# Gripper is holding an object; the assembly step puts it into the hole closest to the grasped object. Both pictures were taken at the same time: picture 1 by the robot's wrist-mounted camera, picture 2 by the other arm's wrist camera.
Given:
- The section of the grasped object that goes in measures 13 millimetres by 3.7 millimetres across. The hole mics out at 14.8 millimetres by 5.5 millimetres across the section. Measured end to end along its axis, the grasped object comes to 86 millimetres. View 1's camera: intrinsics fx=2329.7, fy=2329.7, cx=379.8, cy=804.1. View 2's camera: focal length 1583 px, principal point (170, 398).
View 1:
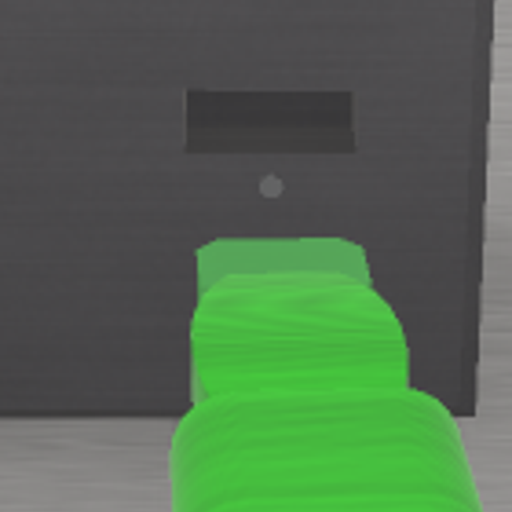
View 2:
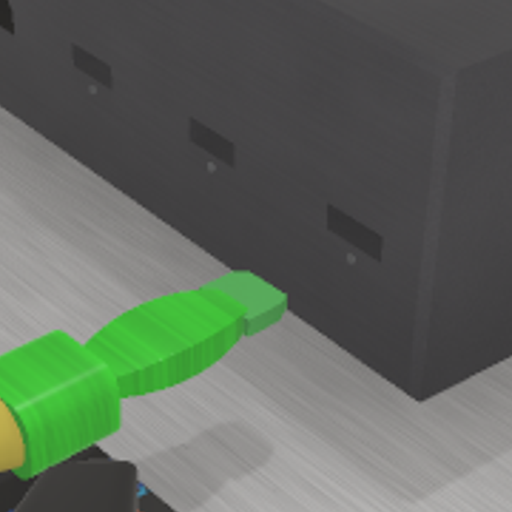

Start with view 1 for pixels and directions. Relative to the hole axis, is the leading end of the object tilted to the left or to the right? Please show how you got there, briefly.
Leading end at (277, 255)
30 mm back along its center line: (304, 418)
If it were straight, that would be at (282, 416)
The difference has a component of 22.1 px to the right
At about 14.47 px/mm, that's 22.1 / 14.47 = 1.5 mm
Its tail end leans asin(1.5 / 30) = 3° that way, so its leading end points to the left
Final answer: left
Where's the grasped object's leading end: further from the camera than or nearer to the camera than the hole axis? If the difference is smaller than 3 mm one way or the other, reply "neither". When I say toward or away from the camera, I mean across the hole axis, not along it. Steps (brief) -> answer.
View 1: leading end at (277, 255), hole at (270, 122)
View 2: leading end at (268, 289), hole at (353, 232)
Let g be the gap along the axis, d the offset away from view 1's camera, and s the offset to the right in view 1
s ≈ 0.2 mm
In view 1 it looks 10.2 mm out along the axis: 0.31 g + 0.95 d = 10.2
In view 2 it looks 17.8 mm out along the axis: 0.81 g + 0.38 d - 0.45 s = 17.8
Solving: g = 20.1 mm, d = 4.2 mm
Final answer: further
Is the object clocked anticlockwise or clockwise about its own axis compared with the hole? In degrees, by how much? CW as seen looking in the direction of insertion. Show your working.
Across its leading end, its midline runs from (215, 256) to (338, 254)
Matched to the hole, that would run from (215, 256) to (338, 254)
So it's rolled about 0°
Final answer: 0°
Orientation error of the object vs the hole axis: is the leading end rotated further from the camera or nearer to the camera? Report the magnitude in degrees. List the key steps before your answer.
Leading end at (277, 255)
30 mm back along its center line: (304, 418)
If it were straight, that would be at (282, 416)
The difference has a component of 3.1 px further from the camera
At about 13.29 px/mm, that's 3.1 / 13.29 = 0.2 mm
Its tail end leans asin(0.2 / 30) = 0° that way
Final answer: 0°
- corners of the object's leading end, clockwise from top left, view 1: (215, 240), (338, 237), (338, 270), (216, 273)
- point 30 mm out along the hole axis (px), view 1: (274, 251)
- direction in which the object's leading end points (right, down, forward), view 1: [-0.10, -0.57, 0.82]
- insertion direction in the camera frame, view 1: [-0.05, -0.56, 0.82]
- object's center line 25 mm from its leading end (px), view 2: (158, 344)
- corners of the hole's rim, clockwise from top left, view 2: (327, 202), (382, 236), (380, 262), (326, 228)
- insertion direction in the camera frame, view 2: [0.80, -0.37, 0.46]
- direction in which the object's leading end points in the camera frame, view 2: [0.77, -0.40, 0.49]
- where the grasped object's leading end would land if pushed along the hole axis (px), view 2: (353, 252)
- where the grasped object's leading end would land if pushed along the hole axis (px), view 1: (274, 169)
